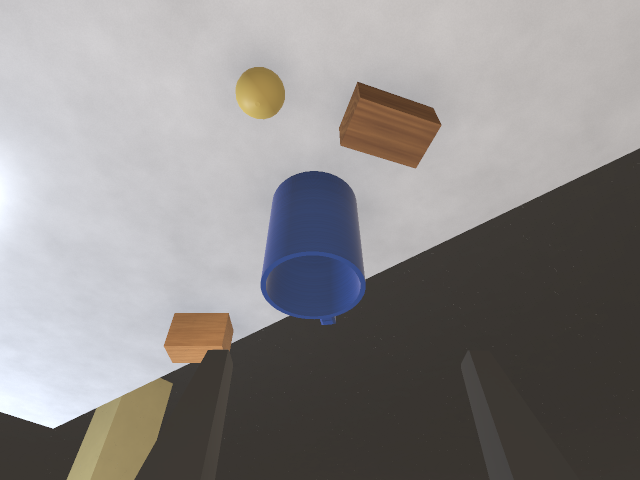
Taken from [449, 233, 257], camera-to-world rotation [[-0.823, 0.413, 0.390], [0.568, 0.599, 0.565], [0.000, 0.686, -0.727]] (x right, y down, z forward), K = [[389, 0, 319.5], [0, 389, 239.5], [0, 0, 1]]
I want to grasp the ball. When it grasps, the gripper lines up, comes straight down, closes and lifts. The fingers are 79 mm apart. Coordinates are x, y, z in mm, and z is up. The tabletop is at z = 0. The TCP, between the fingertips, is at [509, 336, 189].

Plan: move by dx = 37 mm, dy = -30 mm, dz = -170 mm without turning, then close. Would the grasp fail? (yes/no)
yes

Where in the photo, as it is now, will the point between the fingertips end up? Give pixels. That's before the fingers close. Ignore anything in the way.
[261, 117]

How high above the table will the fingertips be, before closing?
19 mm
